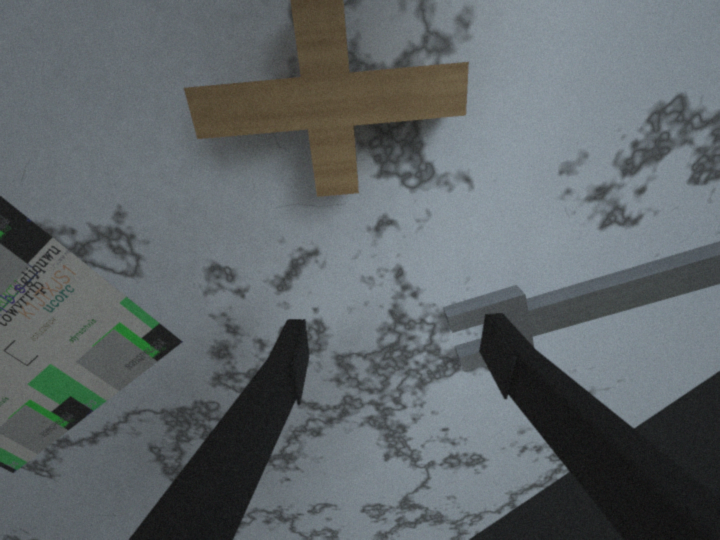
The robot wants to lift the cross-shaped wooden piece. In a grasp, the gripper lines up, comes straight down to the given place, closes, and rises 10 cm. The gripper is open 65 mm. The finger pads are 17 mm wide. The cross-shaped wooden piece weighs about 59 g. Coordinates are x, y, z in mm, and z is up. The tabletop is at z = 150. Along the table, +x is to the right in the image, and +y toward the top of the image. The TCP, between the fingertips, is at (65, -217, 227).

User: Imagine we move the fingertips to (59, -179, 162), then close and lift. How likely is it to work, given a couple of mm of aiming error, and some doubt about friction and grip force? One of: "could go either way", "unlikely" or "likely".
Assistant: could go either way

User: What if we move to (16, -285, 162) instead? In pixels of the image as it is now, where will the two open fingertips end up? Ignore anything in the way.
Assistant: (250, 364) and (352, 361)

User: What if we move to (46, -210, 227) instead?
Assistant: (251, 322) and (430, 317)
